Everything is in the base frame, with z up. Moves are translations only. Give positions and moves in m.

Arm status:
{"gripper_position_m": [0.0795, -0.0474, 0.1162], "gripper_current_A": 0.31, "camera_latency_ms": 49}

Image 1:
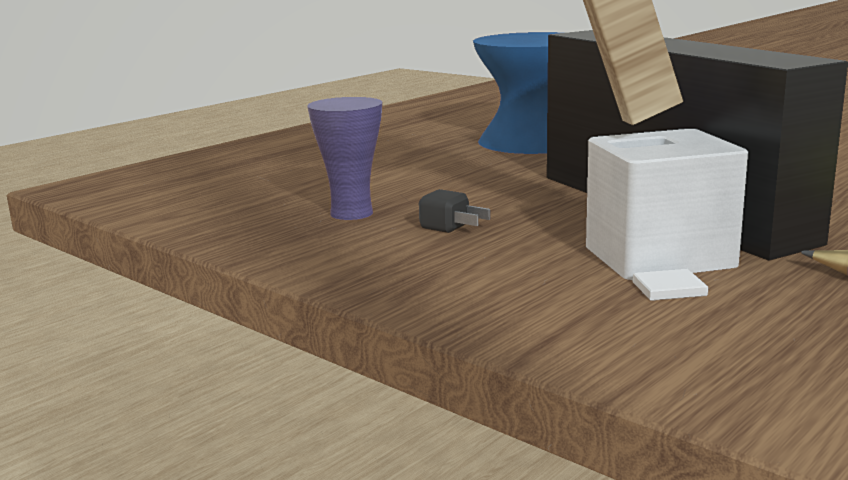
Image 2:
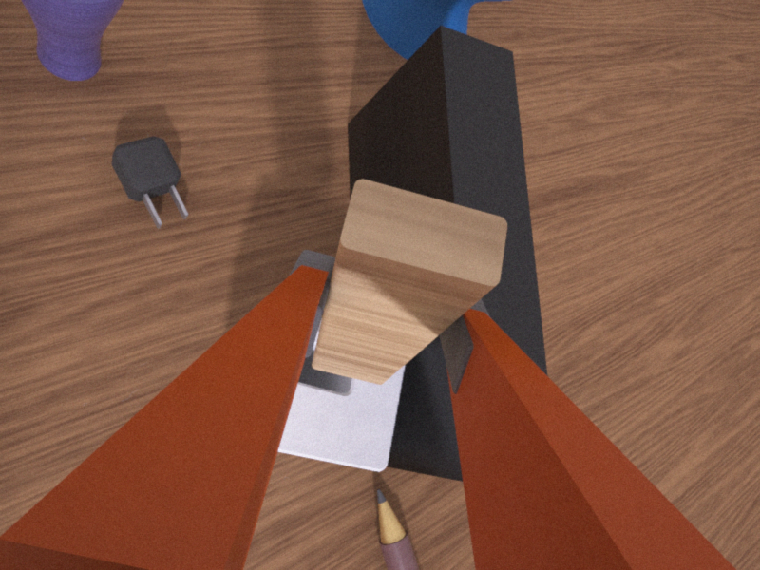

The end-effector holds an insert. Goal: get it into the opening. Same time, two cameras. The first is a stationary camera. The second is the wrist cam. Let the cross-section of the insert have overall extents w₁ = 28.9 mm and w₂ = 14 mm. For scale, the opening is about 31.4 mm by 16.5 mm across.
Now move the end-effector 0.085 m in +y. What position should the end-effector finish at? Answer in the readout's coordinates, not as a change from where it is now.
[0.0795, 0.0376, 0.1162]
